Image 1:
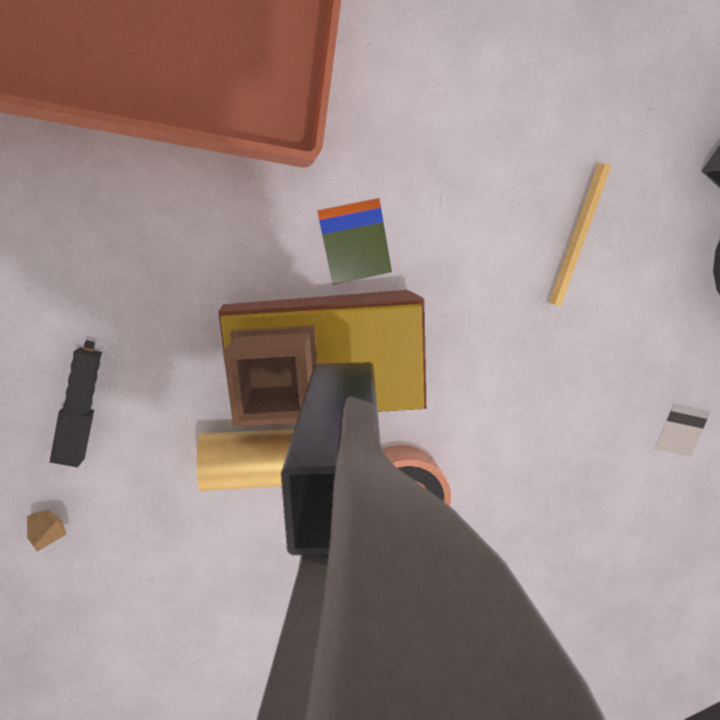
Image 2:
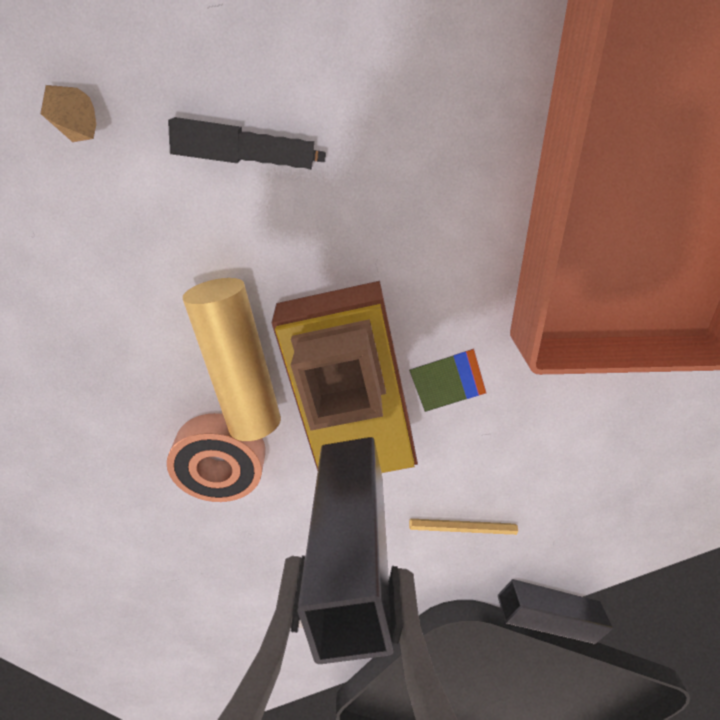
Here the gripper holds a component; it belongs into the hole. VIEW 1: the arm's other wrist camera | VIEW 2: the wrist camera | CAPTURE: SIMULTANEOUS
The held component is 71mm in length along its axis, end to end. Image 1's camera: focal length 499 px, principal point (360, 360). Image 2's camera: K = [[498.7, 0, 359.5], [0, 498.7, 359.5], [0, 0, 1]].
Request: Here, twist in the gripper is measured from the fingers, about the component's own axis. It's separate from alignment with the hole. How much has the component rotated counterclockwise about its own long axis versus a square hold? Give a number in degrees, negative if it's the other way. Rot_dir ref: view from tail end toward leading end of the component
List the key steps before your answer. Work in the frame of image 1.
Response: Across its leading end, its midline runs from (314, 392) to (374, 390)
Square in the fingers, that would run from (315, 382) to (372, 399)
So it's rolled about 19° counterclockwise
=> 19
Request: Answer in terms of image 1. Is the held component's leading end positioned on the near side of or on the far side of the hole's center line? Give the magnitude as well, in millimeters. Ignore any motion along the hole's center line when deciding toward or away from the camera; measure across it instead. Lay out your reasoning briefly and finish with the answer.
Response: Image 1: leading end at (344, 391), hole at (268, 387)
Image 2: leading end at (352, 463), hole at (337, 391)
Let g be the gap along the axis, d the offset away from image 1's camera, and s the offset to the right in image 1
s ≈ 25.6 mm
In image 1 it looks -9.0 mm out along the axis: 0.35 g + 0.92 d - 0.19 s = -9.0
In image 2 it looks 26.3 mm out along the axis: 0.46 g + 0.89 s = 26.3
Solving: g = 7.6 mm, d = -7.4 mm
=> 7.4 mm to the near side
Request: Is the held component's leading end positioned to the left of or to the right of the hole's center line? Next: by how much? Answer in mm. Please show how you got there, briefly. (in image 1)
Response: Leading end at (344, 391), hole at (268, 387)
Gap along the axis ≈ 7.6 mm
Pushed straight in, it lands at (344, 384)
Its miss has a component of 73.6 px right
Scale that way ≈ 2.88 px/mm
Offset = 73.6 / 2.88 = 25.6 mm
=> 25.6 mm right
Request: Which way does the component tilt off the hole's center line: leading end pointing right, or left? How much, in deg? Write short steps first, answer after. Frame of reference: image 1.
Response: Leading end at (344, 391)
10 mm back along its center line: (343, 402)
If it were straight, that would be at (344, 401)
The difference has a component of 0.8 px left
At about 3.16 px/mm, that's 0.8 / 3.16 = 0.3 mm
Its tail end leans asin(0.3 / 10) = 2° that way, so its leading end points right
=> 2 degrees right
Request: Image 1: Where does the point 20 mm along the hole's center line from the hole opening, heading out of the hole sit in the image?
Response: (258, 408)
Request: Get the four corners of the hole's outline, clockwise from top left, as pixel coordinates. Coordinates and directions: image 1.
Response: (235, 361), (294, 357), (299, 412), (242, 416)
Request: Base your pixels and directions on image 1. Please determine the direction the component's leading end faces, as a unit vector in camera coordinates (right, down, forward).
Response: [0.00, -0.28, 0.96]
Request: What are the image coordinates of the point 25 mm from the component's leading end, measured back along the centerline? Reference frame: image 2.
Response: (350, 507)
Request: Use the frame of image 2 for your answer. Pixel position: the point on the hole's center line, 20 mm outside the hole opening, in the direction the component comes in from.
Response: (335, 419)
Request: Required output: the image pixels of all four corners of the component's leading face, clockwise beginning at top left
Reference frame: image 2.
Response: (320, 445), (373, 436), (383, 481), (331, 489)
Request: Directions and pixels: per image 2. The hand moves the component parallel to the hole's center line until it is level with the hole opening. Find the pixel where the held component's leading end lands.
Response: (352, 451)
